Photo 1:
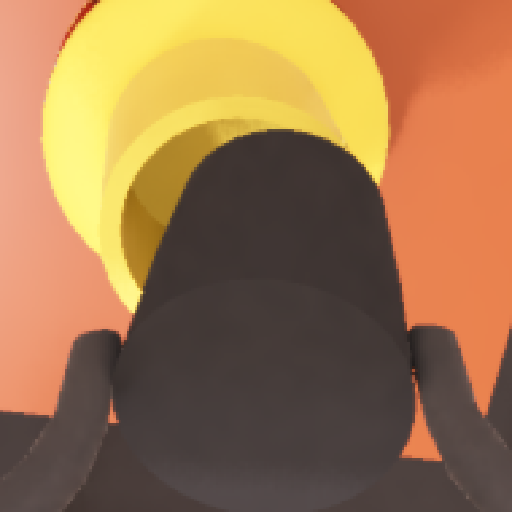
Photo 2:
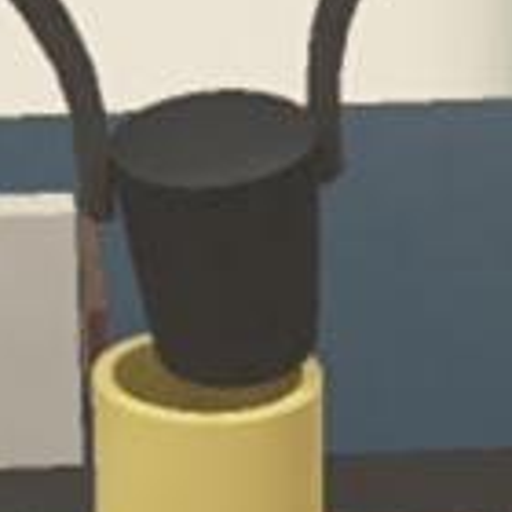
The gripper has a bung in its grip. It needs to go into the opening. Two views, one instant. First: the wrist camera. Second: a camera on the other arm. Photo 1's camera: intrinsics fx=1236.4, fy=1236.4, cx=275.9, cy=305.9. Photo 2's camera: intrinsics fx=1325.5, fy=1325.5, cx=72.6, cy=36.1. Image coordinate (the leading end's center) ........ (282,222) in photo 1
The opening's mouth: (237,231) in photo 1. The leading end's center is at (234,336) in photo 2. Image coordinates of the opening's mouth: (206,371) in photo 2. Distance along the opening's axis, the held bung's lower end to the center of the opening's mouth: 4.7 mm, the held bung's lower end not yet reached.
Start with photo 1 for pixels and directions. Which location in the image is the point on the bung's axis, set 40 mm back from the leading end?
(263,403)
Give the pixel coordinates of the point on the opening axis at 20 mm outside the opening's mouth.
(247,283)
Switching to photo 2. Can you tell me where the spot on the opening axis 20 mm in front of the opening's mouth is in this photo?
(205,262)
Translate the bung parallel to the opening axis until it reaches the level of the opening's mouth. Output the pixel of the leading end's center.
(235,361)
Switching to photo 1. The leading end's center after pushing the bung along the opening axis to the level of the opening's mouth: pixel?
(278,211)
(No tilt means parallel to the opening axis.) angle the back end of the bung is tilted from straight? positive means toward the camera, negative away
-9°
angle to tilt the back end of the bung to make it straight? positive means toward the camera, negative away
+9°
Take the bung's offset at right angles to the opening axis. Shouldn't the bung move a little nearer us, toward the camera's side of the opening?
No
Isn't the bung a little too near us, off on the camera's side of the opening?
Yes
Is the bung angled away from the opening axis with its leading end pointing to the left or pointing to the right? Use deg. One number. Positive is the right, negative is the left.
11
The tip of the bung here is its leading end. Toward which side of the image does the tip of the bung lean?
Right
